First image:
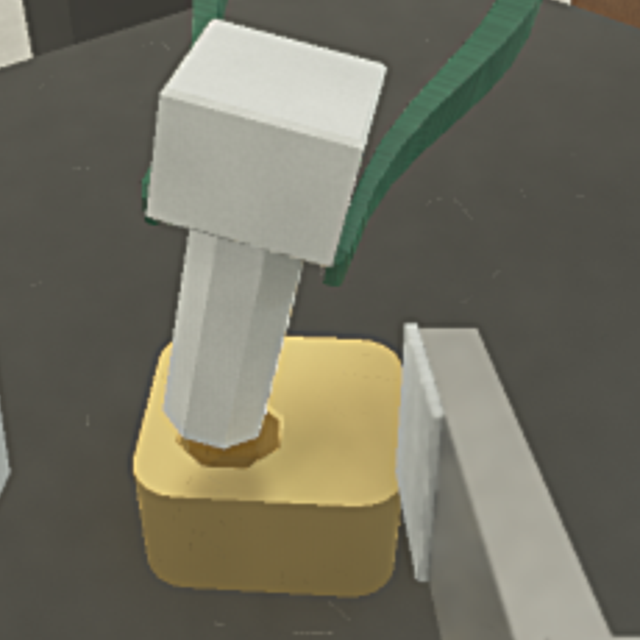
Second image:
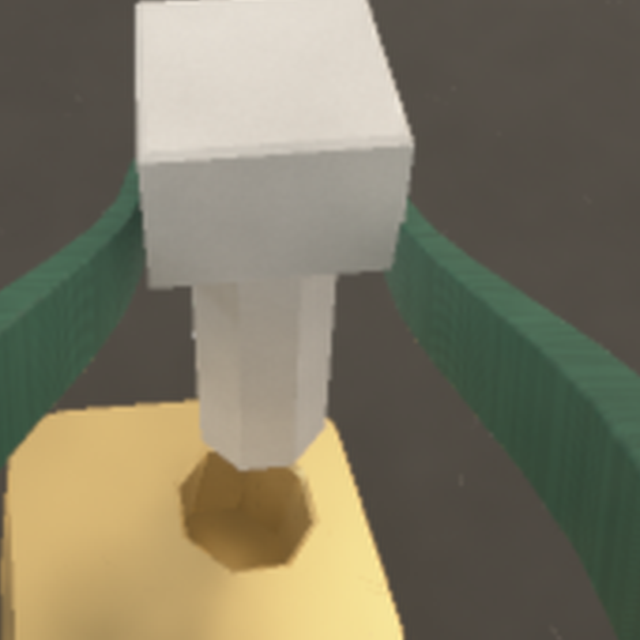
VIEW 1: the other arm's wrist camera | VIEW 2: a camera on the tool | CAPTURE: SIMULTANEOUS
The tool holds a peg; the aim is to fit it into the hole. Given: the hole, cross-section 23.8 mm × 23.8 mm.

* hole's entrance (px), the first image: (230, 429)
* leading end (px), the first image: (215, 410)
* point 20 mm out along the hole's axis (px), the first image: (226, 368)
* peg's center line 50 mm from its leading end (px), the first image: (251, 227)
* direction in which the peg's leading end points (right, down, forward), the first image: [-0.19, 0.73, 0.66]
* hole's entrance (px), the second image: (246, 502)
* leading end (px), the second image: (260, 411)
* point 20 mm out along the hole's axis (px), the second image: (267, 437)
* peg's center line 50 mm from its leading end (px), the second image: (261, 224)
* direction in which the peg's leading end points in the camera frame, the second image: [-0.01, 0.78, 0.62]
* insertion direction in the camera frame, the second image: [-0.19, 0.80, 0.57]
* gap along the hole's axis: 0.0148 m
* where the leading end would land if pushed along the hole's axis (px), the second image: (246, 458)
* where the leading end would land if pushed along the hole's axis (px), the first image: (218, 455)

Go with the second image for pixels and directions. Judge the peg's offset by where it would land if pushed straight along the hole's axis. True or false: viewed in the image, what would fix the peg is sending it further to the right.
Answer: True

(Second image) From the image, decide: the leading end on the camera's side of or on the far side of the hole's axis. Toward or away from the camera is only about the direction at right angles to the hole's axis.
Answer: far side

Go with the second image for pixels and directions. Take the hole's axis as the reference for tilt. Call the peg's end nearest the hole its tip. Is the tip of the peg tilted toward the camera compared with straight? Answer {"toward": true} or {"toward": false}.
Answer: {"toward": false}

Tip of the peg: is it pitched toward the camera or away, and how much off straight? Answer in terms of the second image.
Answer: Away, 6°

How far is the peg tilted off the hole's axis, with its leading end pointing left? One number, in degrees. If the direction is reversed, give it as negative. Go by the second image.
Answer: -9

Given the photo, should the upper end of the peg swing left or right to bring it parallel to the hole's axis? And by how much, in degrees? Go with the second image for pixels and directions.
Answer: right, 9°
